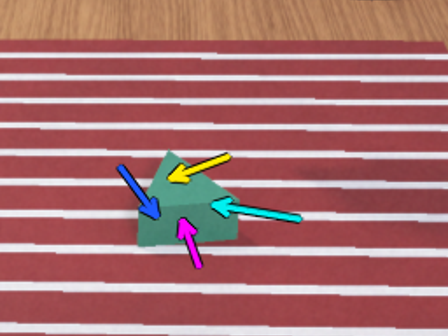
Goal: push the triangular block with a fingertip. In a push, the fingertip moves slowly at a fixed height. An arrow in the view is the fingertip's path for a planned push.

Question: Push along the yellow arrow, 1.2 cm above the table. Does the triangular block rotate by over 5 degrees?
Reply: Yes
